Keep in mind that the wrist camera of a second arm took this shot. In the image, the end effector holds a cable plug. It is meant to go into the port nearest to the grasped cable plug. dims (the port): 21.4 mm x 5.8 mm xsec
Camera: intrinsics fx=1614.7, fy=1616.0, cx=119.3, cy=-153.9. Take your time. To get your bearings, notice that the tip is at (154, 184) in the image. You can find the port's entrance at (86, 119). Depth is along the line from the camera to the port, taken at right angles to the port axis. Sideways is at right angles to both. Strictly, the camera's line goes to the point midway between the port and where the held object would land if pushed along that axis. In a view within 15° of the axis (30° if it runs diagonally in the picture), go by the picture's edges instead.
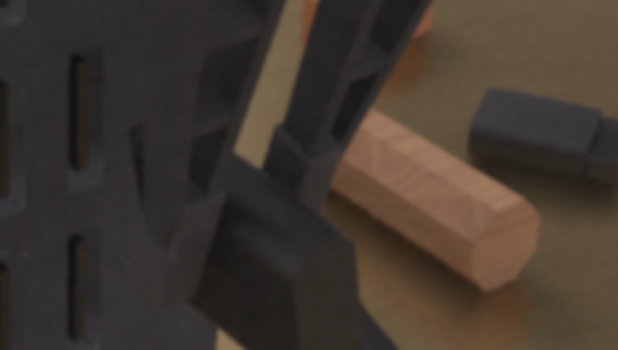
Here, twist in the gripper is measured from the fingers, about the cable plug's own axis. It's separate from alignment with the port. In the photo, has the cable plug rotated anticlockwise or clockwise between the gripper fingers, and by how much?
It has rotated 12° anticlockwise between the fingers.
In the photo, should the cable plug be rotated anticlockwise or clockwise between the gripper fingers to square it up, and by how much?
It should be rotated 12° clockwise between the fingers.
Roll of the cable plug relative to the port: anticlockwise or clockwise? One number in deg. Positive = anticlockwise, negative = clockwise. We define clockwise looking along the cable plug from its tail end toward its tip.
12
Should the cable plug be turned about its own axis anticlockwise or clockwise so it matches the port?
Clockwise
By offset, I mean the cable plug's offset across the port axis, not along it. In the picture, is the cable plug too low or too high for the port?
It's too low in the picture.
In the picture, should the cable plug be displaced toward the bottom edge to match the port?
No
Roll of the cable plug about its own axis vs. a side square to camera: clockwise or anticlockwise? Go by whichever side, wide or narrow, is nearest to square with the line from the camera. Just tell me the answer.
Clockwise
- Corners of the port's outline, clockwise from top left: (68, 54), (104, 43), (102, 182), (67, 194)
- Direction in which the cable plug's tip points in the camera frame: [-0.58, -0.31, 0.75]
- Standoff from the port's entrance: 1.73 cm
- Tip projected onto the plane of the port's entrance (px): (78, 128)
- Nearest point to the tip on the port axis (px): (162, 174)
